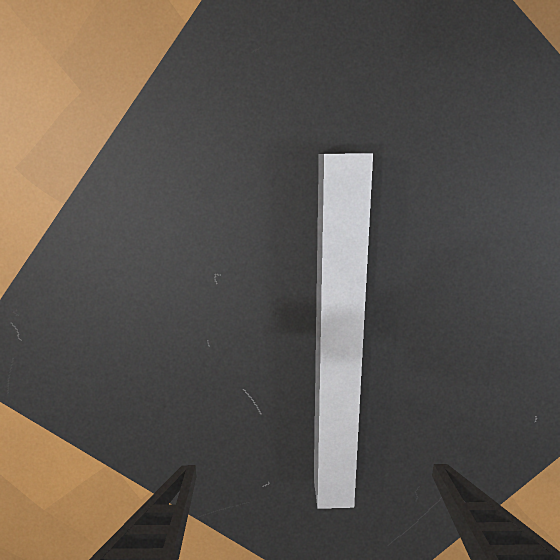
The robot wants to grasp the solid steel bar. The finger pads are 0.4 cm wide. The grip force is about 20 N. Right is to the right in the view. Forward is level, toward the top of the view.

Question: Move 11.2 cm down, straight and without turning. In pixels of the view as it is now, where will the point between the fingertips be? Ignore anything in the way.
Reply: (294, 318)

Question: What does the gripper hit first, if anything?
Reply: The table

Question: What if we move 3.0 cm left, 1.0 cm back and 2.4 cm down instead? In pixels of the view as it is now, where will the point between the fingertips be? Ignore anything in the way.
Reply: (222, 443)

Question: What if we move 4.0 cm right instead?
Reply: (452, 468)
